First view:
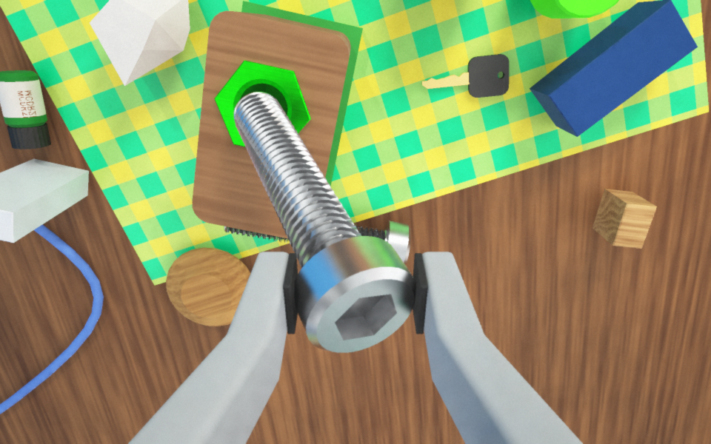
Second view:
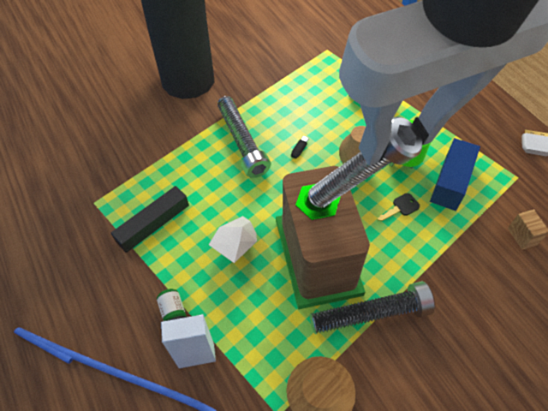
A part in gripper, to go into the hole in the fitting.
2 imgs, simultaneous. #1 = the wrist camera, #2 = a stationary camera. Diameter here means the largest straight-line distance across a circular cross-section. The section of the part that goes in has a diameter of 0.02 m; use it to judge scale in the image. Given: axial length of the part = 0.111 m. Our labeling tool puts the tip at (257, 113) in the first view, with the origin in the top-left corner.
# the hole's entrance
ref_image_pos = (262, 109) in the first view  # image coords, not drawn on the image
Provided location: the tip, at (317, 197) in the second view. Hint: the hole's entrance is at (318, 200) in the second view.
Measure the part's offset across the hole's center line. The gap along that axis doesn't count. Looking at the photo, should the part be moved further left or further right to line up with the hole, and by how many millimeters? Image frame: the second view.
Further right, 0.7 mm
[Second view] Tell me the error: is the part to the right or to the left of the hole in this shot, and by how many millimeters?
To the left, 0.7 millimeters
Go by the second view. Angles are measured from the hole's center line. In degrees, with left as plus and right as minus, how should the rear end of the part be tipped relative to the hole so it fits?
+30°
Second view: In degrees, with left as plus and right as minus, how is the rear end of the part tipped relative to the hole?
-30°
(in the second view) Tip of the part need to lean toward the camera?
Yes
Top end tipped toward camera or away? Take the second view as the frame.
toward
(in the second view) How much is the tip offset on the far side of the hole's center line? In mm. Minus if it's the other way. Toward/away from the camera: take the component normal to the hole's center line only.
-1.2
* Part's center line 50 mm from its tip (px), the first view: (294, 182)
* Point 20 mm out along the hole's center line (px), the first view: (253, 117)
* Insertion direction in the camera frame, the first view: [0.00, -0.37, 0.93]
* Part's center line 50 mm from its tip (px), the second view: (352, 172)
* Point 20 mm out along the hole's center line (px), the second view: (319, 187)
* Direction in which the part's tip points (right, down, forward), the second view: [-0.47, 0.36, 0.80]
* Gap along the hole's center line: 6.5 mm
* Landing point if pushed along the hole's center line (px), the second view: (317, 201)
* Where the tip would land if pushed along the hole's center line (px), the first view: (259, 110)
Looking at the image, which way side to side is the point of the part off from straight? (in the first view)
Left
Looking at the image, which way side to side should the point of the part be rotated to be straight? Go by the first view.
Right
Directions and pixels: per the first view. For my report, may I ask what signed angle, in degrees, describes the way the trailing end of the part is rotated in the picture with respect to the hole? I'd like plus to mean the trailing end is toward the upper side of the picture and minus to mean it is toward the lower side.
-19°
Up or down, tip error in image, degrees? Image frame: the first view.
Up 19°
